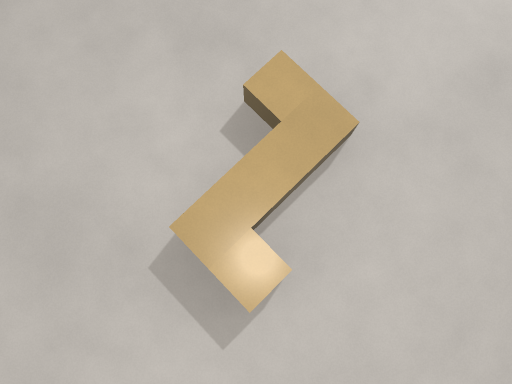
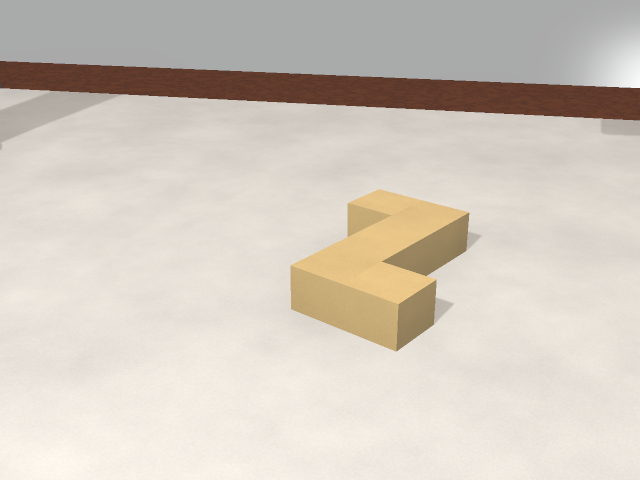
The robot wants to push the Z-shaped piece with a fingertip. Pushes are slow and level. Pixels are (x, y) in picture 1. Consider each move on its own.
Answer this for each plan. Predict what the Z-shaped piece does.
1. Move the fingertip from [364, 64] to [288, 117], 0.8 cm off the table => It slides, and turns counterclockwise by about 10° (seen from above).
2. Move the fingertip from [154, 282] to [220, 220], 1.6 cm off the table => It slides along with almost no turn.
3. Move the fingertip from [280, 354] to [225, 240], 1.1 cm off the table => It slides, and turns clockwise by about 20° (seen from above).
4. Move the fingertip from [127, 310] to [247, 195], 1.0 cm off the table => It slides along with almost no turn.
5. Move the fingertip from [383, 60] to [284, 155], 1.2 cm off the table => It slides along with almost no turn.
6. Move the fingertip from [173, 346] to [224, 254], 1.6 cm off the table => It slides along with almost no turn.
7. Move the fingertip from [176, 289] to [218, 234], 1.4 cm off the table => It slides along with almost no turn.
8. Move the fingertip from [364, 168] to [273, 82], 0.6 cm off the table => It slides, and turns counterclockwise by about 40° (seen from above).
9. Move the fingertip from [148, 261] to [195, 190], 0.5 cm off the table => It slides, and turns clockwise by about 15° (seen from above).
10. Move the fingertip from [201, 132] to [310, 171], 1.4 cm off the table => It slides, and turns clockwise by about 20° (seen from above).
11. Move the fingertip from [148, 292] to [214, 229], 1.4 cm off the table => It slides along with almost no turn.
